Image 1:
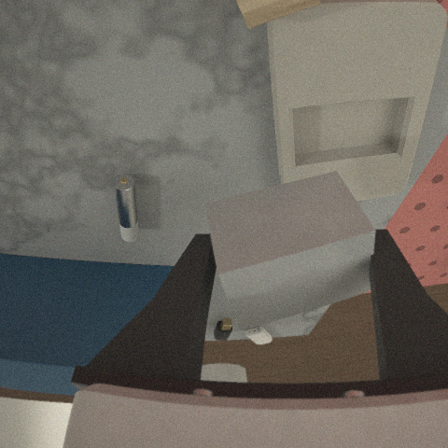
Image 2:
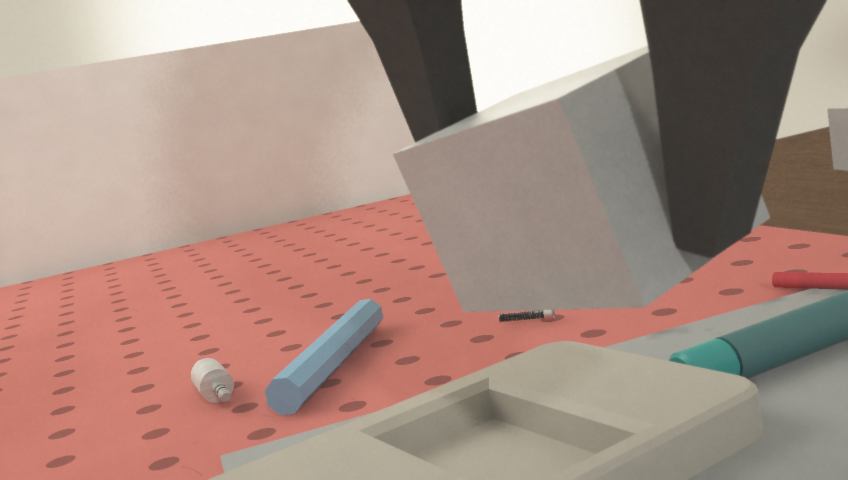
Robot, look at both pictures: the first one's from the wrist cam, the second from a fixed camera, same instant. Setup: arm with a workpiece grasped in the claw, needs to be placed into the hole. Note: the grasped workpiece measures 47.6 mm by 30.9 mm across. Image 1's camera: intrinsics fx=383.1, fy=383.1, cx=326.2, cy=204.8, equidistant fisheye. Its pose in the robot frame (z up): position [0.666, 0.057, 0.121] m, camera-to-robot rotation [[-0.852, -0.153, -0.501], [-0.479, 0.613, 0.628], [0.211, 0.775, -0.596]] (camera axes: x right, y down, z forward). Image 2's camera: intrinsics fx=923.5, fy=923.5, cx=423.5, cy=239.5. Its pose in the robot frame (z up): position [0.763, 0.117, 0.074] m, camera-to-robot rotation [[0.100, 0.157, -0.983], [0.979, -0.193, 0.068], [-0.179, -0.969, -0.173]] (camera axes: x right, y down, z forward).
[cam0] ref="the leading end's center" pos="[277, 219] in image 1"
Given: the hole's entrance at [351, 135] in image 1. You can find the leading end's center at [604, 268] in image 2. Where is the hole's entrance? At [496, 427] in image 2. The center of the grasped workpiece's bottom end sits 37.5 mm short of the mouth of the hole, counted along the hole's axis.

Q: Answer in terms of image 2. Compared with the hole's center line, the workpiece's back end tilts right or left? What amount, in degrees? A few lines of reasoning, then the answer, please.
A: Leading end at [604, 268]
30 mm back along its center line: [537, 108]
If it were straight, that would be at [578, 96]
The difference has a component of 42.6 px left
At about 6.04 px/mm, that's 42.6 / 6.04 = 7.1 mm
Its back end leans asin(7.1 / 30) = 14° that way, so its leading end points right
Answer: Left, 14°
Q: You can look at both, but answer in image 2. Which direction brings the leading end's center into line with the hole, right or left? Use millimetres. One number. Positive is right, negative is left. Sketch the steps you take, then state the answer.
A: Leading end at [604, 268], hole at [496, 427]
Gap along the axis ≈ 37.5 mm
Pushed straight in, it lands at [634, 469]
Its miss has a component of 128.5 px right
Scale that way ≈ 5.12 px/mm
Offset = 128.5 / 5.12 = 25.1 mm
Answer: -25.1
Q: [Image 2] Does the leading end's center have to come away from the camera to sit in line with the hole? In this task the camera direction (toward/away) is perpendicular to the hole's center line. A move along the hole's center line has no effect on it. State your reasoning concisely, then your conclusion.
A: Image 2: leading end at [604, 268], hole at [496, 427]
Image 1: leading end at [277, 219], hole at [351, 135]
Let g be the gap along the axis, d the offset away from image 2's camera, and s the offset to the right in image 2
s ≈ 25.1 mm
In image 2 it looks 23.5 mm out along the axis: 0.93 g + 0.37 d - 0.03 s = 23.5
In image 1 it looks -36.5 mm across the axis (right is positive): 0.53 d - 0.85 s = -36.5
Solving: g = 37.5 mm, d = -28.6 mm
Answer: Yes
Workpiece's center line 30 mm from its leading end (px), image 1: [301, 279]
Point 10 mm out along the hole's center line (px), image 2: [488, 383]
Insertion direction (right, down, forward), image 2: [0.18, 0.97, 0.17]
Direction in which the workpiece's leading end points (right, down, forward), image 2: [0.41, 0.90, 0.15]
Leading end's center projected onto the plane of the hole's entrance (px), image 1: [266, 150]
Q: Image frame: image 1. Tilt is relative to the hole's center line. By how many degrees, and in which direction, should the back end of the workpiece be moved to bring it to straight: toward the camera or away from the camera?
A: 10°, away from the camera
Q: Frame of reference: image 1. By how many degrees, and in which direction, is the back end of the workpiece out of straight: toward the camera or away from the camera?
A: 10°, toward the camera
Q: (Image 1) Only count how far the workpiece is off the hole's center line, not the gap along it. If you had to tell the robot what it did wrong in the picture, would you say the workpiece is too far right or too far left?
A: I'd say it's too far left.
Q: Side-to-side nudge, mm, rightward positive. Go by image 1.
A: 37.7 mm
